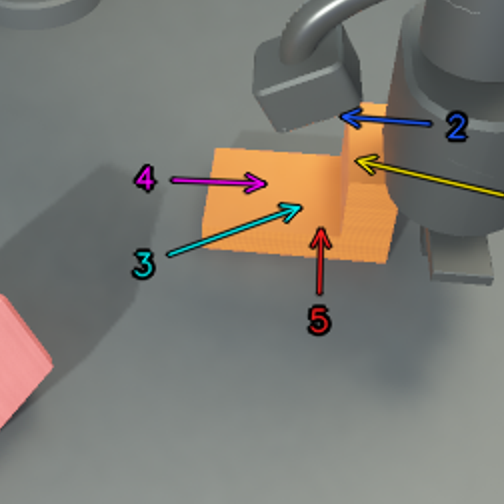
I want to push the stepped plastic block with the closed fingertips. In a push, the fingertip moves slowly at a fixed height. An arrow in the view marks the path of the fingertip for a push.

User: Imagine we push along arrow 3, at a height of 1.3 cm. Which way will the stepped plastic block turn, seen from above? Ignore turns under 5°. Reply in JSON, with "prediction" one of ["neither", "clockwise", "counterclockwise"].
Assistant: {"prediction": "clockwise"}
